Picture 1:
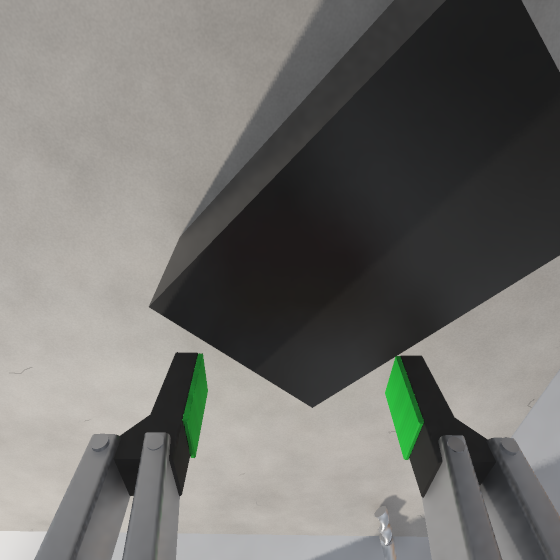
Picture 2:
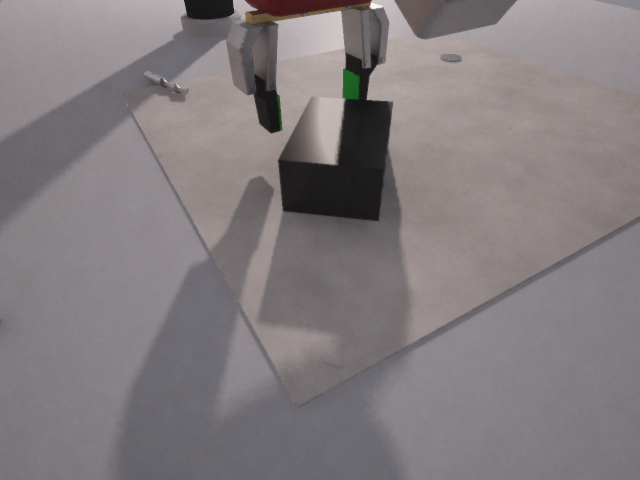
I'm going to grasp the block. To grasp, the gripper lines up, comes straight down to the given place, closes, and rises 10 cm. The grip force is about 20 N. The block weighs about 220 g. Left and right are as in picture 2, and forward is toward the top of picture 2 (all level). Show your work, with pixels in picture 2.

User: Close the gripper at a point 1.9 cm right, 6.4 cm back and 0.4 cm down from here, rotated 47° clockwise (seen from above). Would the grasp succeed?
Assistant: Open fingertips: [294, 153] and [390, 165]
Their height above the table: 1.7 cm
Way in: clear.
The fingers overlap it by 2.1 cm from their tips.
Width at the pads: 6.4 cm
Once gripped, the pads press on it about 5° from head-on.
Weight: about 220 g
Center of mass: [341, 152], 0.5 cm horizontally from the middle of where it's gripped
The pads can hold that.
Answer: Yes.
